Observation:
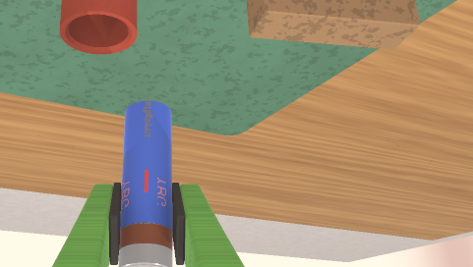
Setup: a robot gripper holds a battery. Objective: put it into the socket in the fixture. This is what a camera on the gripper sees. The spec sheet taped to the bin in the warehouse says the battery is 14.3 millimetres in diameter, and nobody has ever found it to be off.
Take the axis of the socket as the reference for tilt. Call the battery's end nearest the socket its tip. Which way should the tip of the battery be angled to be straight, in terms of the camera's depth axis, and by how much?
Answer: Toward the camera, 8°
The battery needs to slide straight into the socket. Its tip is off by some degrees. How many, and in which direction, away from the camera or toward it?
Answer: 8 degrees, away from the camera.
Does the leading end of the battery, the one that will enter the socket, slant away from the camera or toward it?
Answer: away
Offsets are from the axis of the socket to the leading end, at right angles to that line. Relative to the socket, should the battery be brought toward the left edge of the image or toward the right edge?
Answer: It should be brought toward the left edge.
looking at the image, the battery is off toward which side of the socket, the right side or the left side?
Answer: the right side
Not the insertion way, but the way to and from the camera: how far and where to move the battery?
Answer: 36.7 mm closer to the camera
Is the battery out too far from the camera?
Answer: Yes
